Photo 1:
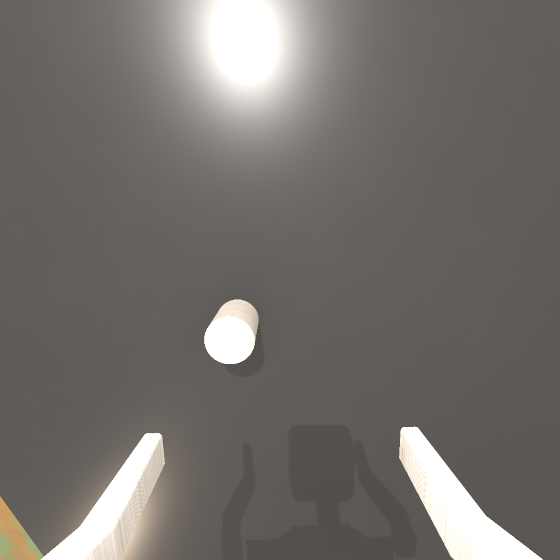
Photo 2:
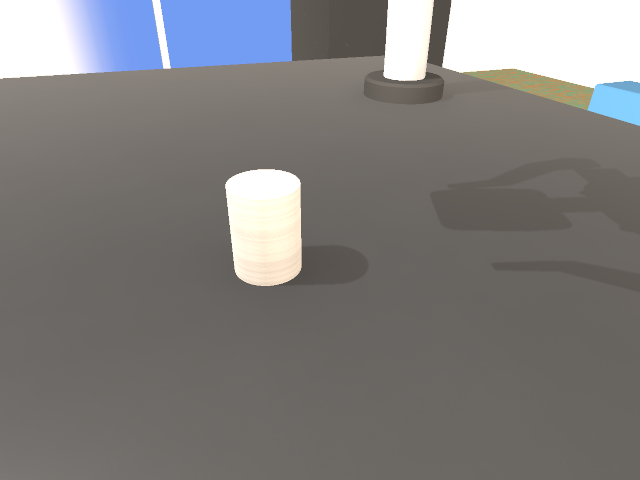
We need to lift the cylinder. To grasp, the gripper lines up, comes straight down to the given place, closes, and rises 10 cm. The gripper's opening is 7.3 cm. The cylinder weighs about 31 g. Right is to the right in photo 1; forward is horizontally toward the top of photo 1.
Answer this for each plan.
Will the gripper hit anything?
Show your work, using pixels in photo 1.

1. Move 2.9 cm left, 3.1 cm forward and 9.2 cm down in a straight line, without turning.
Path of the gripper's tip: (281, 446) to (229, 287)
Height above the table: 14.7 cm to 5.4 cm
Nothing is in the way.
Answer: No.
